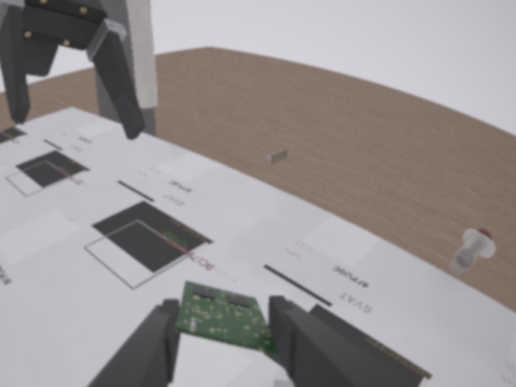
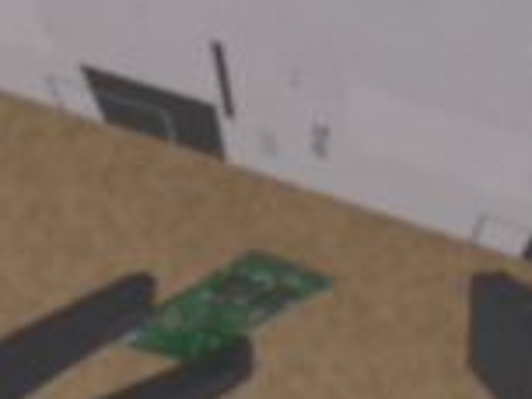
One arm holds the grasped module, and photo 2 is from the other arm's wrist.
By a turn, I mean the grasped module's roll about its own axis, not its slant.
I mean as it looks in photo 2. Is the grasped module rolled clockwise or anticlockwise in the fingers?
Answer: Anticlockwise

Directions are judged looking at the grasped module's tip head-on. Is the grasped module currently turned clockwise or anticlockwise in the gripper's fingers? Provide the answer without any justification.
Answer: Anticlockwise

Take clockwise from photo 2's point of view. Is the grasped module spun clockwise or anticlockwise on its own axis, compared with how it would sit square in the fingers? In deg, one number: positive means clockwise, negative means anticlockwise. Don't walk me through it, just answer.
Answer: -16

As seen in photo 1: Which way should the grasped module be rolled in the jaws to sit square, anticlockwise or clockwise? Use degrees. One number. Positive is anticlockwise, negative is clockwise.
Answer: +16

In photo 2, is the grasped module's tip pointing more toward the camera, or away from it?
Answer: Toward

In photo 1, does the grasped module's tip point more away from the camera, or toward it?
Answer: Away
